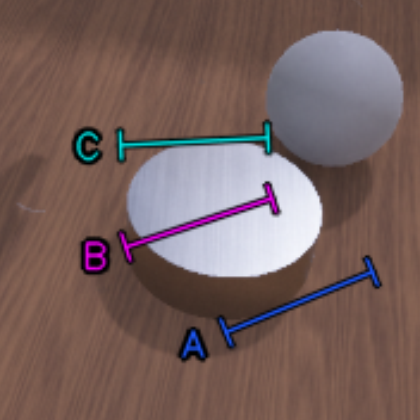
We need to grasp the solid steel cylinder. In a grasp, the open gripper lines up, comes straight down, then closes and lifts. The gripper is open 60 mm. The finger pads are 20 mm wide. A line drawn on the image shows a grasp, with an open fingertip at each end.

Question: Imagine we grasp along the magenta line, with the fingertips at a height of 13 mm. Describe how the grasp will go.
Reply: A finger hits the solid steel cylinder on the way in.
